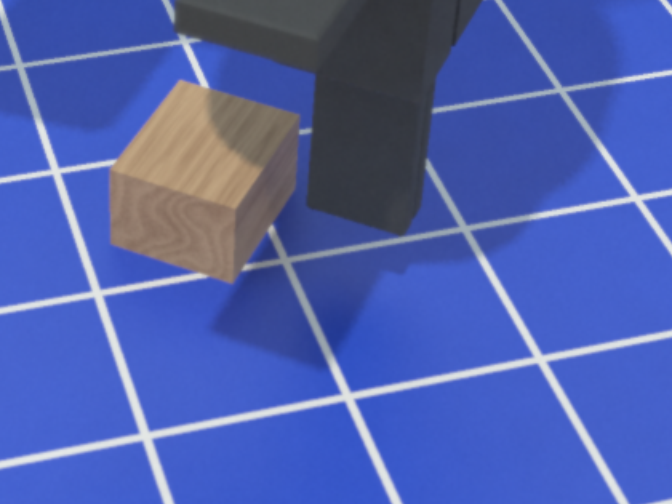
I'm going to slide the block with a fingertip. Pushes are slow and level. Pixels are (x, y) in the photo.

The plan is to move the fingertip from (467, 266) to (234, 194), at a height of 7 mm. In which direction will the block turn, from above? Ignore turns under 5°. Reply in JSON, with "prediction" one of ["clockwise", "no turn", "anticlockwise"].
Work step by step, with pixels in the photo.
In the photo, it goes mostly left.
The center of mass is at (205, 179). Projected to the push's height, it's at (205, 185).
The push's line passes through the center of mass.
Pushing left, through the center of mass, slides it with almost no turn.
Answer: {"prediction": "no turn"}
